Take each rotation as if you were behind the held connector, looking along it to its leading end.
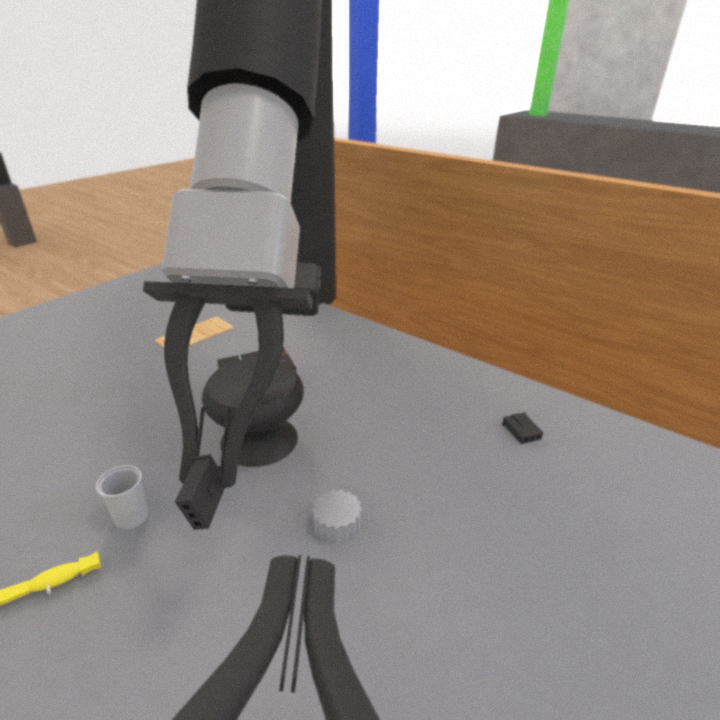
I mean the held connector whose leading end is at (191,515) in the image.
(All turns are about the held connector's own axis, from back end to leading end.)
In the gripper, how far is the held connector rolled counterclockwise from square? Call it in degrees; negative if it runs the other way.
-15
